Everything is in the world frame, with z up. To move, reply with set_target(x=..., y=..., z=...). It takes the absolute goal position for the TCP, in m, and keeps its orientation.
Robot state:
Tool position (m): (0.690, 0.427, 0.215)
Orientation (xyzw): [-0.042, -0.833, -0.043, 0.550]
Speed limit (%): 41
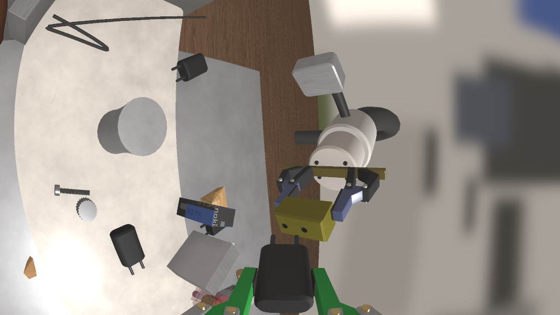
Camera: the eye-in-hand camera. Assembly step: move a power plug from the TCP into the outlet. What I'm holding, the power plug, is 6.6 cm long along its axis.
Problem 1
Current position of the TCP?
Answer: (0.690, 0.427, 0.215)

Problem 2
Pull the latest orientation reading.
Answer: [-0.042, -0.833, -0.043, 0.550]
